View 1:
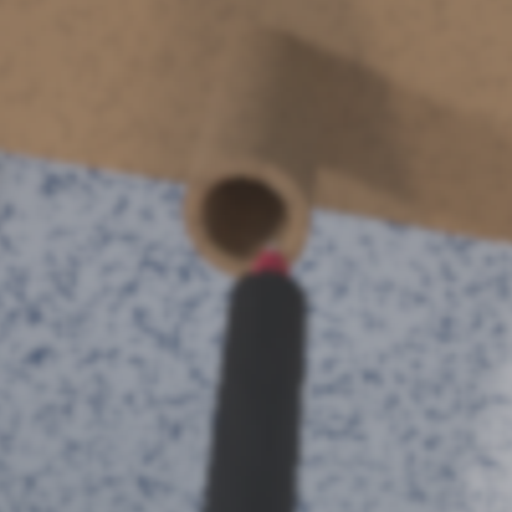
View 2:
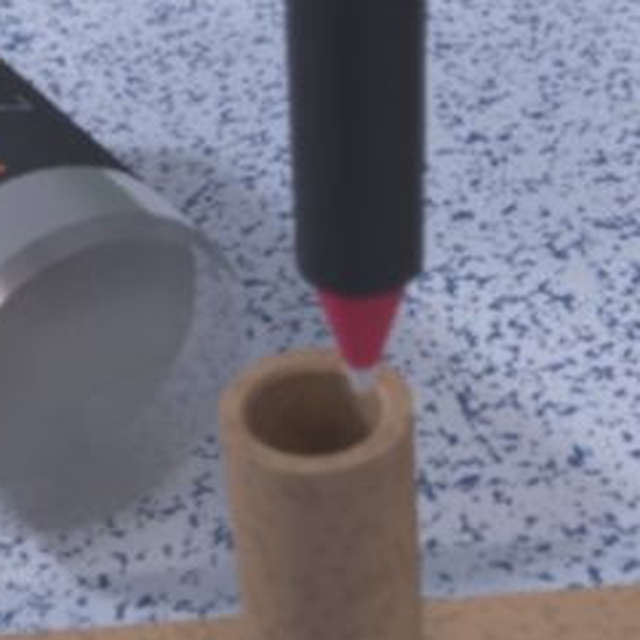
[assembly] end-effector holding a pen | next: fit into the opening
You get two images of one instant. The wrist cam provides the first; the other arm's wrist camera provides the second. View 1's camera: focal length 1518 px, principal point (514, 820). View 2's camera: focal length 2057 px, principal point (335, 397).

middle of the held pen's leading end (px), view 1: (274, 245)
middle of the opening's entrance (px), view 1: (246, 221)
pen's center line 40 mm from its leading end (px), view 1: (254, 456)
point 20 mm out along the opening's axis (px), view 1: (229, 307)
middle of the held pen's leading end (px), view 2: (362, 390)
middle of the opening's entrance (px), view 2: (315, 407)
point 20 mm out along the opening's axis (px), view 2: (297, 187)
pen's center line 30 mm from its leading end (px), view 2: (356, 46)
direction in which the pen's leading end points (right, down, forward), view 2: [0.02, 0.74, 0.67]
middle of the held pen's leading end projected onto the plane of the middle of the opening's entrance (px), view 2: (363, 414)
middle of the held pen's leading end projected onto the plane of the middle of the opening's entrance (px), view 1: (276, 236)
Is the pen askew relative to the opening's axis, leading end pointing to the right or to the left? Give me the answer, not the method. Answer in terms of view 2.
left
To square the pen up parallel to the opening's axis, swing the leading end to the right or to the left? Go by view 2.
right
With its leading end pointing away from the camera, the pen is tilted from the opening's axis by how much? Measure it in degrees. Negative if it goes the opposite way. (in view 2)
3
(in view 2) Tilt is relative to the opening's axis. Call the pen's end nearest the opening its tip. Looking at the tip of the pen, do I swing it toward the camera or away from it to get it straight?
Toward
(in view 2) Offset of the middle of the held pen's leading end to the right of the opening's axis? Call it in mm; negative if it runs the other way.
3.6
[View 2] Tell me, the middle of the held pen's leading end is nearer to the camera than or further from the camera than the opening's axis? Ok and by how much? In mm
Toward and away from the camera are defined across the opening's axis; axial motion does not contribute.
nearer, 1.2 mm
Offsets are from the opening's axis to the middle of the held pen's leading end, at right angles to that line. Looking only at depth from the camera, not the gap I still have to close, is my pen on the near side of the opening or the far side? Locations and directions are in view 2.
It's on the near side.
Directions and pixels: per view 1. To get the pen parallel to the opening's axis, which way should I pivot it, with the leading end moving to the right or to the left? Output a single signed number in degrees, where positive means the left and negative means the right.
-2
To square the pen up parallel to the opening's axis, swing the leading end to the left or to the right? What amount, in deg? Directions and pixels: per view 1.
right, 2 degrees
